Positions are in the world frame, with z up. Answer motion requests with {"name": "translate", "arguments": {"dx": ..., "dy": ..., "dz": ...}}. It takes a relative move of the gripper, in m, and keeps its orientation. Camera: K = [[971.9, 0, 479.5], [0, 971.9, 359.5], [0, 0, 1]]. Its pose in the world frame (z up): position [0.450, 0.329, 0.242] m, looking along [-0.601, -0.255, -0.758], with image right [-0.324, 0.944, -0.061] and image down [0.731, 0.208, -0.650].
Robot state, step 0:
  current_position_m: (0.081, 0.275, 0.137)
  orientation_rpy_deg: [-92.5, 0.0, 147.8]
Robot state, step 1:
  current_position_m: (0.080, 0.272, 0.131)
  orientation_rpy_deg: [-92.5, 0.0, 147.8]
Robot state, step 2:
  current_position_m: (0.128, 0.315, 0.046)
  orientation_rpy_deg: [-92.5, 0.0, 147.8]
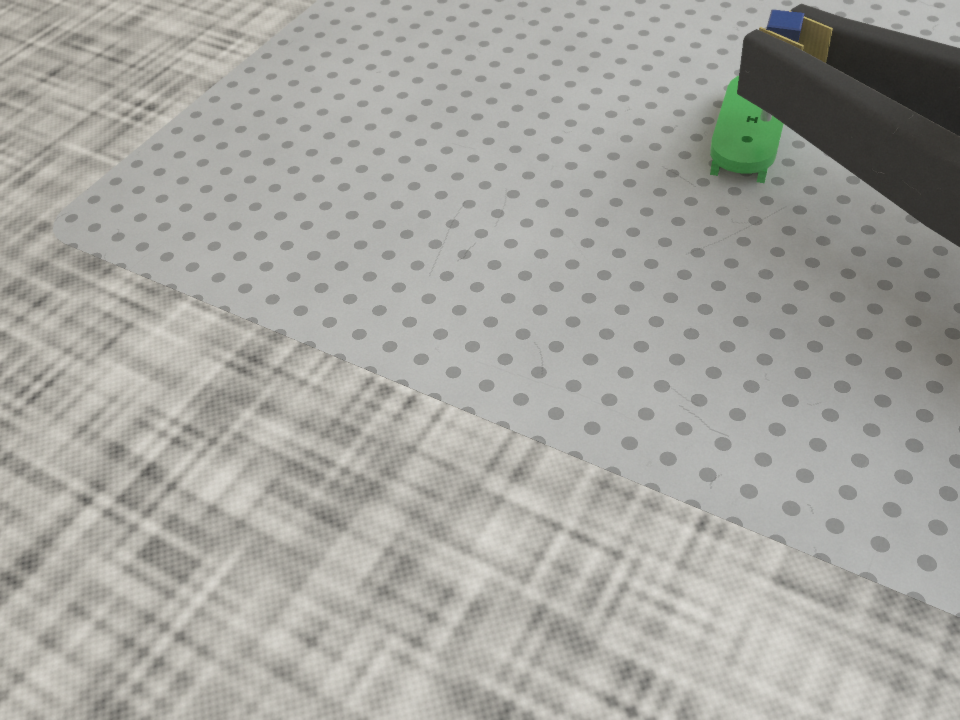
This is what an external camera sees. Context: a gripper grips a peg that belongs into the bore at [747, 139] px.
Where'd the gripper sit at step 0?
(0.081, 0.275, 0.137)
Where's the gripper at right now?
(0.128, 0.315, 0.046)
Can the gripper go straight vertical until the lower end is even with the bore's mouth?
{"name": "translate", "arguments": {"dx": 0.000, "dy": 0.000, "dz": -0.008}}
